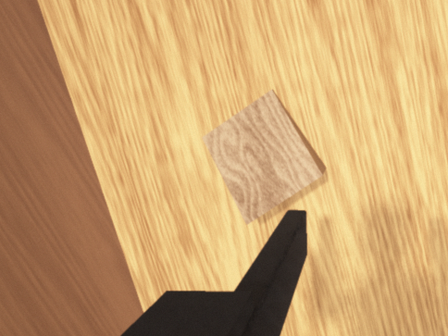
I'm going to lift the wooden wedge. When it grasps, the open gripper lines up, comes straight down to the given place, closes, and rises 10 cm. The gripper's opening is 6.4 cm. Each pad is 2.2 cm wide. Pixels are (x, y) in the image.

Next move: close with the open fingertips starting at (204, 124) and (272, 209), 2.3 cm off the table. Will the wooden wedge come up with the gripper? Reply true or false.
false
